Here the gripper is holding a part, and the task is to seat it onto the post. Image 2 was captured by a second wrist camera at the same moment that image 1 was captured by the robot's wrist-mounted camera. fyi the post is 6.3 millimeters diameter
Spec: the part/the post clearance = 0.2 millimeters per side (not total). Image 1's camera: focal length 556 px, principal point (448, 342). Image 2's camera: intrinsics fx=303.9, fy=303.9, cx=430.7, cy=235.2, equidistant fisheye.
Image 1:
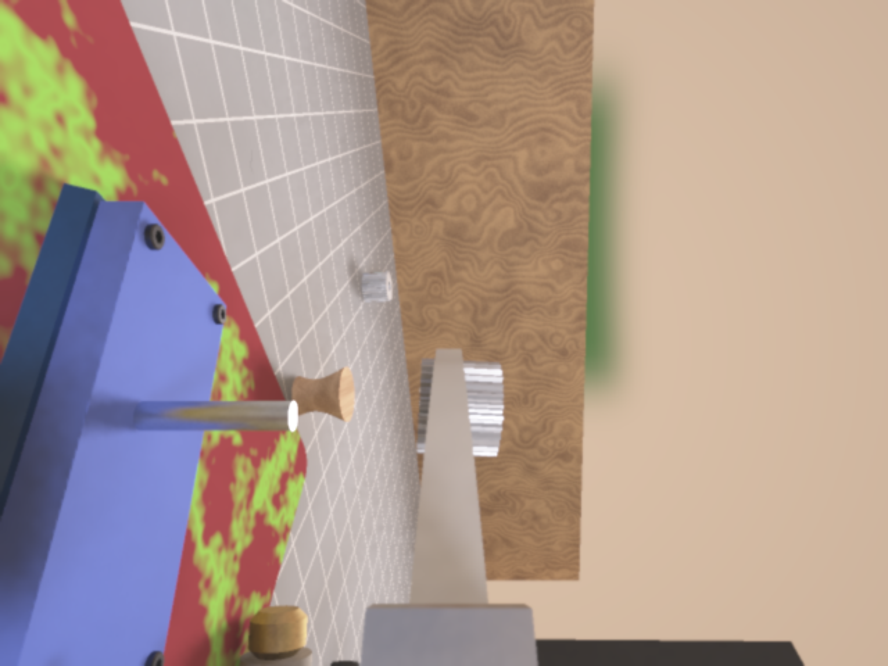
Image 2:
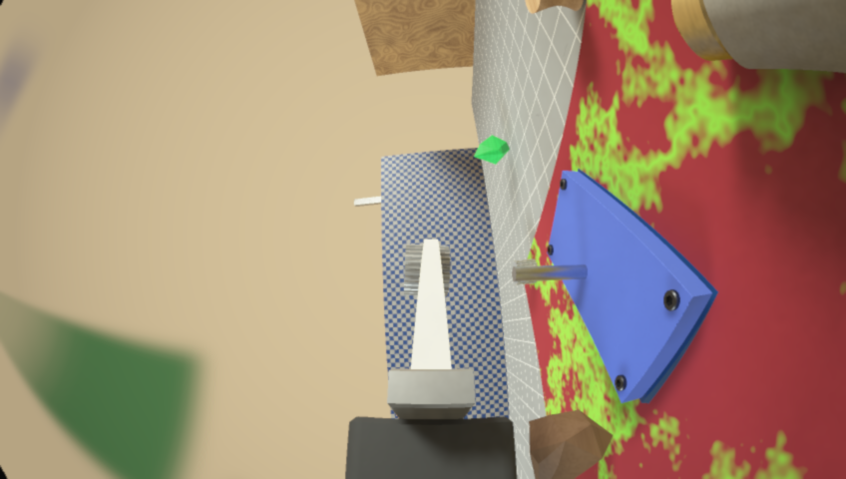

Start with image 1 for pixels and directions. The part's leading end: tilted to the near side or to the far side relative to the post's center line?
Near side
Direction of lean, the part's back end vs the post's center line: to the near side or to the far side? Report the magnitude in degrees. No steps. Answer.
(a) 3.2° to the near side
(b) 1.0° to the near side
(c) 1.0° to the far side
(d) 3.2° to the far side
d
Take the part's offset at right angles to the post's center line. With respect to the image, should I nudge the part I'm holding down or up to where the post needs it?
down
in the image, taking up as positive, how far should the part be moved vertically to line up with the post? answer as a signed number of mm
-2 mm
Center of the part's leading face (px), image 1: (419, 405)
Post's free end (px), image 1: (293, 416)
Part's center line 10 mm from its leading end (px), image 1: (465, 407)
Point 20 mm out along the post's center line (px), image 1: (386, 416)
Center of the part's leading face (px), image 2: (447, 271)
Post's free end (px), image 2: (513, 274)
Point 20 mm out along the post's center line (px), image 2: (465, 274)
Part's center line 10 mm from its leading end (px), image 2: (422, 270)
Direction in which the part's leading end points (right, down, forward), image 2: [1.00, 0.04, 0.06]
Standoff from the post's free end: 27 mm
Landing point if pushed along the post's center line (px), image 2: (512, 270)
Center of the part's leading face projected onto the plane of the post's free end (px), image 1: (294, 405)
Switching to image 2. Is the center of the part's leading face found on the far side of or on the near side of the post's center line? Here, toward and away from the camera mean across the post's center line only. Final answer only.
Far side
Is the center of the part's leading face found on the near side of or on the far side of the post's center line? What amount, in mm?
2 mm to the far side
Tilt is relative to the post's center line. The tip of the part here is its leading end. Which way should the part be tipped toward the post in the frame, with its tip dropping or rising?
rising
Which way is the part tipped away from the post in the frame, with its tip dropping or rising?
dropping
